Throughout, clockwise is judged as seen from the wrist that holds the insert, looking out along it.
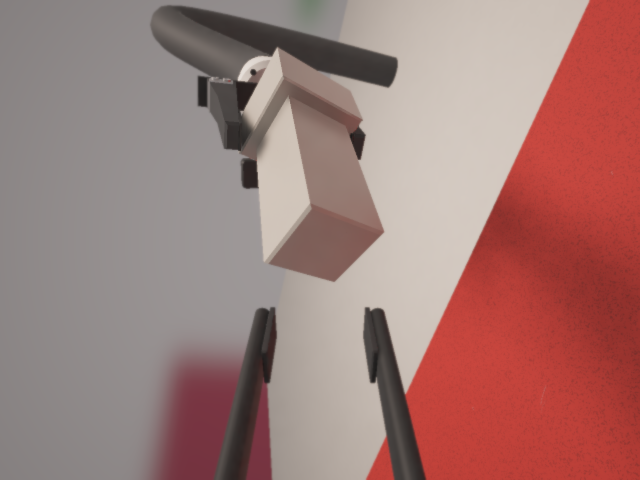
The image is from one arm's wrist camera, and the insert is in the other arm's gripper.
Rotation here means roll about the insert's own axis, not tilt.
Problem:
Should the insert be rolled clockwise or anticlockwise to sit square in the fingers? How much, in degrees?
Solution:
21.9° clockwise
